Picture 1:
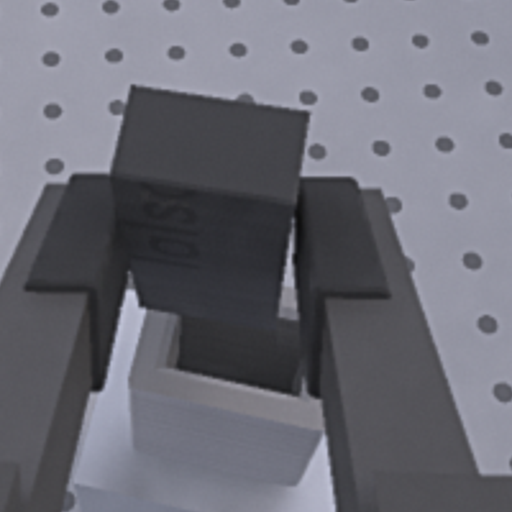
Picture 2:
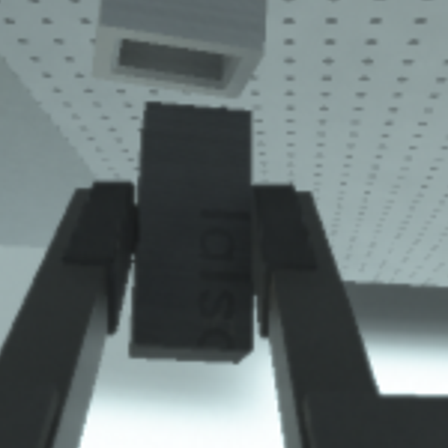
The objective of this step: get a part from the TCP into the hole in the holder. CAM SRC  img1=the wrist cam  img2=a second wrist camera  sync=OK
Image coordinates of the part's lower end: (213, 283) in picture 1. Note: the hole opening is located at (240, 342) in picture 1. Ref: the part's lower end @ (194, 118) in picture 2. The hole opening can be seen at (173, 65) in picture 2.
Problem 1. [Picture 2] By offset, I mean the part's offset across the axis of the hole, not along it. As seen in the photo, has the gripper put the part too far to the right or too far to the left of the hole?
It has put it too far to the right.
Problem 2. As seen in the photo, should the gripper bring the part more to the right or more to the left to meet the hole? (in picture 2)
It should bring it more to the left.
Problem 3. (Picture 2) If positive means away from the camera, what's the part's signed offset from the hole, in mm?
+6.5 mm
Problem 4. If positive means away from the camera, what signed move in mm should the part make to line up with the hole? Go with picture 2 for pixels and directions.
-6.5 mm
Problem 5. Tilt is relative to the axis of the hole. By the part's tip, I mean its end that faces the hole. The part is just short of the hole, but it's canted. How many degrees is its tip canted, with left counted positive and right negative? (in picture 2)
+3°
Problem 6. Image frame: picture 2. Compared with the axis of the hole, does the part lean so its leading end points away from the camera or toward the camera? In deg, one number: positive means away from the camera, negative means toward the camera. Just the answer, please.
6
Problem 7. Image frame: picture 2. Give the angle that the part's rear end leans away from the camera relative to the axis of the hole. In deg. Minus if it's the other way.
-6
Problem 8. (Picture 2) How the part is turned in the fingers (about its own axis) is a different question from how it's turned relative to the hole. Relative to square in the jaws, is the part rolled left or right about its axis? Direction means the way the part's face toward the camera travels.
Right
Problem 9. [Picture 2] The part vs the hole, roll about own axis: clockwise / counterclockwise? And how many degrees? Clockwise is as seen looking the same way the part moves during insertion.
Counterclockwise, 2°
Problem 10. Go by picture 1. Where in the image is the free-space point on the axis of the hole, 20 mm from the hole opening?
(249, 296)
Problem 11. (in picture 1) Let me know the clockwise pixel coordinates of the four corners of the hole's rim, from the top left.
(182, 291), (314, 321), (301, 395), (164, 364)
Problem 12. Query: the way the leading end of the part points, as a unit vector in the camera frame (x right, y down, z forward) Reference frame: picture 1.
[0.03, 0.39, 0.92]
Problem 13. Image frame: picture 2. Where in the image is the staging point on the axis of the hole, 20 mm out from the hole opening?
(165, 148)
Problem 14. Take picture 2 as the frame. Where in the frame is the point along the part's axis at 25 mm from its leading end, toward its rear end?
(192, 220)
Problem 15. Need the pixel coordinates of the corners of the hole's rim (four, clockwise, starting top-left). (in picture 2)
(121, 41), (234, 59), (220, 86), (116, 71)
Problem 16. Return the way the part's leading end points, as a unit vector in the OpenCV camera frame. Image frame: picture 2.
[0.03, -0.93, 0.36]
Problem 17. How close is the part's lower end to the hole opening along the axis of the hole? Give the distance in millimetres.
9.7 mm
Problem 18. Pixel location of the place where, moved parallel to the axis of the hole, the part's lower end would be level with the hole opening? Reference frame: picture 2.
(198, 80)
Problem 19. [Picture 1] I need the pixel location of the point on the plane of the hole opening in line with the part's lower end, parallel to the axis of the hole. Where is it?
(211, 306)
